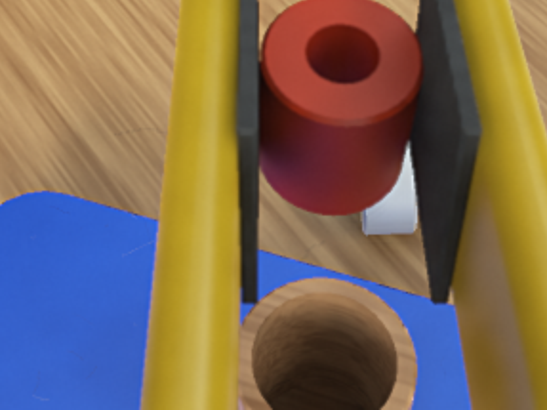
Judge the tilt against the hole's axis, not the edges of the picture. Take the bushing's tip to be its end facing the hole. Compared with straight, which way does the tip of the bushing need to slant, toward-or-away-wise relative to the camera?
Toward the camera

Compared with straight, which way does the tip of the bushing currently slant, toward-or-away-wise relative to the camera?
Away from the camera

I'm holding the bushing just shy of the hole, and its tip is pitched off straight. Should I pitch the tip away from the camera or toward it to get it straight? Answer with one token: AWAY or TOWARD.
TOWARD

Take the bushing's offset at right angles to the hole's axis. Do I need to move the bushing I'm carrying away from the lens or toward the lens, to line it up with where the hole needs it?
I need to move it toward the lens.

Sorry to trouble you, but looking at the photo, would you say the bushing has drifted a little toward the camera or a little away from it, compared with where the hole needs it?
away

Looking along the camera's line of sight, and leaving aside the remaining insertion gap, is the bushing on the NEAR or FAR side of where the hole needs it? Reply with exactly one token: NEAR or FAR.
FAR

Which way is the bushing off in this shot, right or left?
It's off to the left.

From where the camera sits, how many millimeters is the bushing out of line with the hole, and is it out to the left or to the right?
1.1 mm, to the left

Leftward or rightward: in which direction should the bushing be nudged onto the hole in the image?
Rightward

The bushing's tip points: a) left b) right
a
